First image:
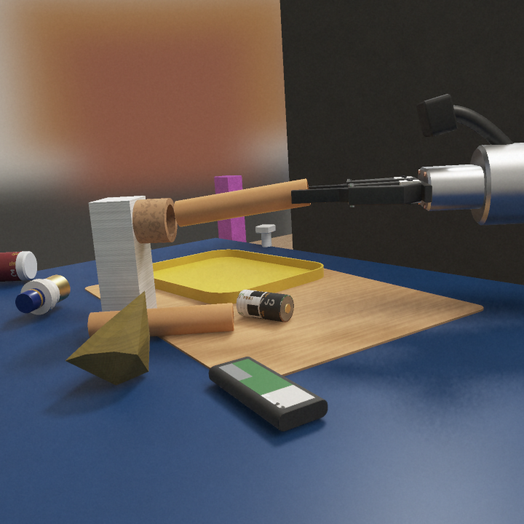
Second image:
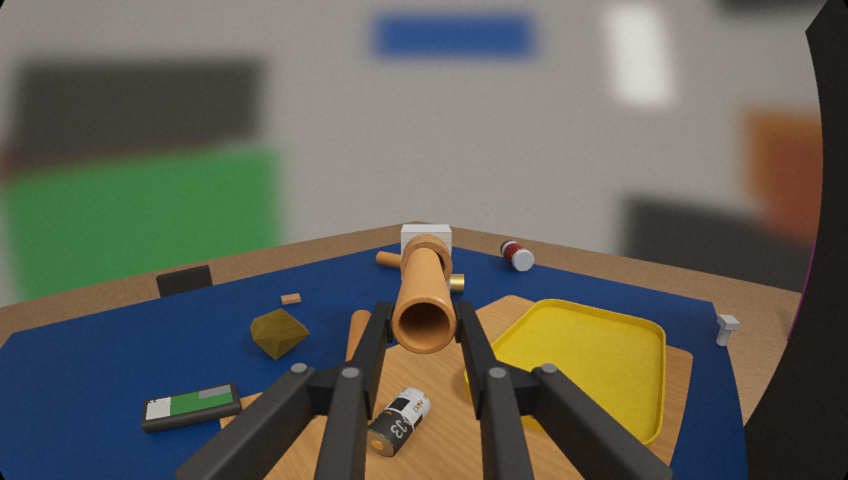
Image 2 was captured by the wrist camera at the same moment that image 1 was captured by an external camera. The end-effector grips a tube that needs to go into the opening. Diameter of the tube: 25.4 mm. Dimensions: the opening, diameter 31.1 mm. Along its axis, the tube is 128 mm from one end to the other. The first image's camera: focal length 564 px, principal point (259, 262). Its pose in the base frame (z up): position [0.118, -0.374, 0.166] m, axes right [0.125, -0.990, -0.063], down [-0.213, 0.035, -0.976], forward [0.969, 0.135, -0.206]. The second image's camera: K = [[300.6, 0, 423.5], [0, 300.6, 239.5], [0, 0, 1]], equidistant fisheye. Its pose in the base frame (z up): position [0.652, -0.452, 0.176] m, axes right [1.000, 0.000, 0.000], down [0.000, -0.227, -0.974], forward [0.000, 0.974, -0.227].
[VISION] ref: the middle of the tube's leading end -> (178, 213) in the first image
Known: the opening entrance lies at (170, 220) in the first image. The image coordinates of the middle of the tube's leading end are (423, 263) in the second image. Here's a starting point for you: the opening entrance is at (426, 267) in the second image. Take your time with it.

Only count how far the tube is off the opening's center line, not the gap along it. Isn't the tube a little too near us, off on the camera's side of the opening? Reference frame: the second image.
Yes
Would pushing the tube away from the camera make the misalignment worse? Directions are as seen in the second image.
No
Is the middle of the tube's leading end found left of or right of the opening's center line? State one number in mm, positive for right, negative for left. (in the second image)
-2.1
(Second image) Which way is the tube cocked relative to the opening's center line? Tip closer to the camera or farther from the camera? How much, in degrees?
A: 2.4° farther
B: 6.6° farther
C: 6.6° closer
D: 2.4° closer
B
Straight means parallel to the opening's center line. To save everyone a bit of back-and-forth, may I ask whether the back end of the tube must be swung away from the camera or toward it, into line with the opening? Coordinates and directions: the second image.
Away
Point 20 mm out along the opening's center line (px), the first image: (190, 219)
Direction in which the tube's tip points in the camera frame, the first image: [-0.98, 0.15, 0.16]
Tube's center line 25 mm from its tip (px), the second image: (423, 270)
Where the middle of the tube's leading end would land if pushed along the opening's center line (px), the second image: (423, 260)
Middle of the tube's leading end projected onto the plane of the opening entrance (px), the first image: (169, 214)
